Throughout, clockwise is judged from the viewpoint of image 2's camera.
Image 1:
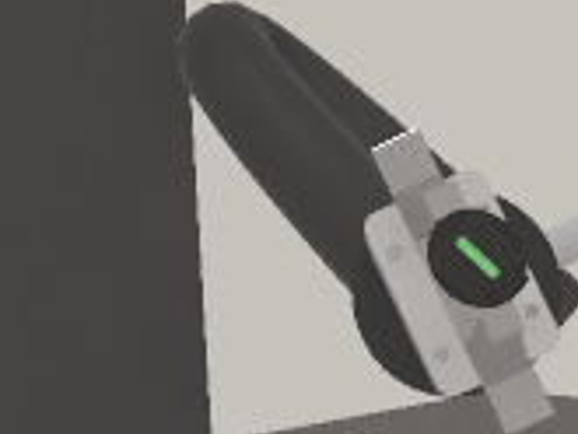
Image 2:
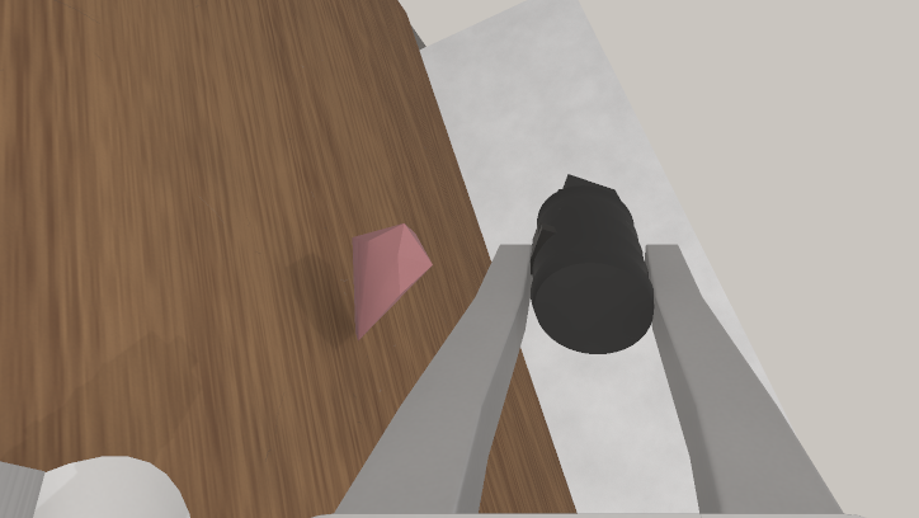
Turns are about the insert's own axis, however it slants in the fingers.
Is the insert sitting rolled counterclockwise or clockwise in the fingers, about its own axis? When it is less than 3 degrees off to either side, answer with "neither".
clockwise
